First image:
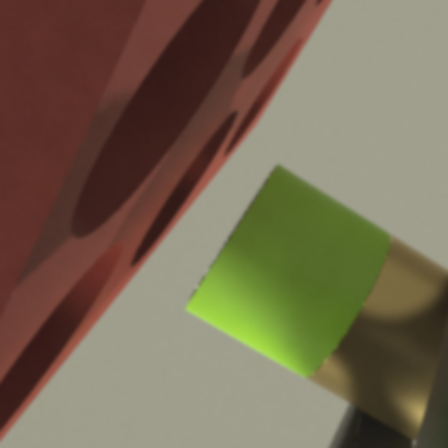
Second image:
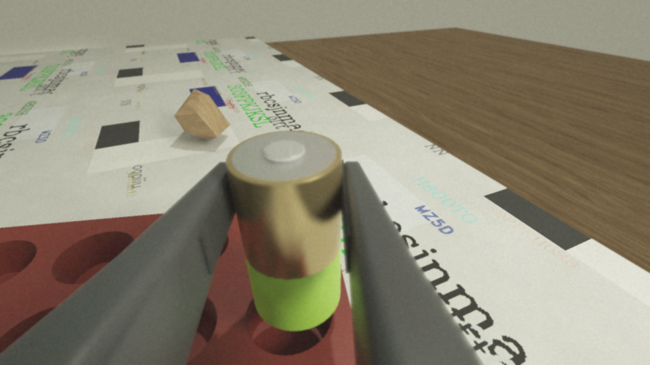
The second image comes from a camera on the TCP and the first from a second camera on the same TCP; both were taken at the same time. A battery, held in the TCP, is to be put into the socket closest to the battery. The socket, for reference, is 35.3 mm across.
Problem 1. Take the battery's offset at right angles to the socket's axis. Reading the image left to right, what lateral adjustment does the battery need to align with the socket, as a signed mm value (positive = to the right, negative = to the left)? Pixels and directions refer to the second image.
-4 mm
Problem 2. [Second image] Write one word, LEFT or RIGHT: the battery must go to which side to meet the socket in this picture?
LEFT
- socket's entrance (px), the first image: [186, 187]
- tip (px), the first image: [231, 234]
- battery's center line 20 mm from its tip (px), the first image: [318, 286]
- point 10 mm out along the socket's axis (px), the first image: [231, 215]
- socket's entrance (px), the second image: [289, 312]
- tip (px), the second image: [297, 292]
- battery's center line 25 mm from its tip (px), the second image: [293, 245]
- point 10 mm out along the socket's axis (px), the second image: [287, 296]
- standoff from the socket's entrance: 12 mm
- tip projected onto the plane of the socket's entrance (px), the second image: [299, 311]
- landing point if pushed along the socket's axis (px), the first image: [178, 201]
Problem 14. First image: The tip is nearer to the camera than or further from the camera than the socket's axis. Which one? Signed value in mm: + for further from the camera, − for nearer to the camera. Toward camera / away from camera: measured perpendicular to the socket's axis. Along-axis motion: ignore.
3
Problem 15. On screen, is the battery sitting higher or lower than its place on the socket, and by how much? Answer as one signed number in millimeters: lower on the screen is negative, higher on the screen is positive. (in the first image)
-3 mm
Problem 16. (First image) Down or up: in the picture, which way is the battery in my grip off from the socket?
down
